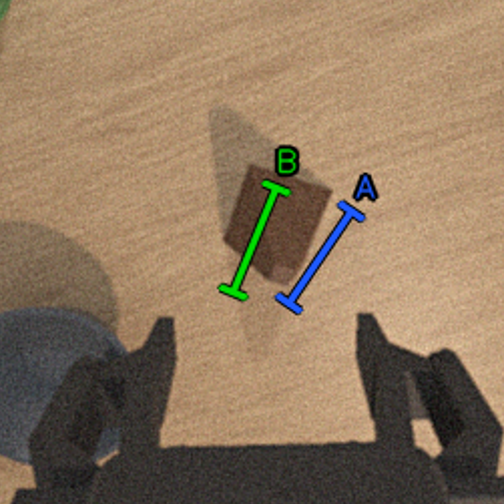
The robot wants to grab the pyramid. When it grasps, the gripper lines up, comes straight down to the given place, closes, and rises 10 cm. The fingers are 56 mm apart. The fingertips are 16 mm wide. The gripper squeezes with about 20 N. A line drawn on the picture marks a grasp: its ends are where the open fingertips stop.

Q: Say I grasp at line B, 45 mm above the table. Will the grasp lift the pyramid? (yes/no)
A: yes
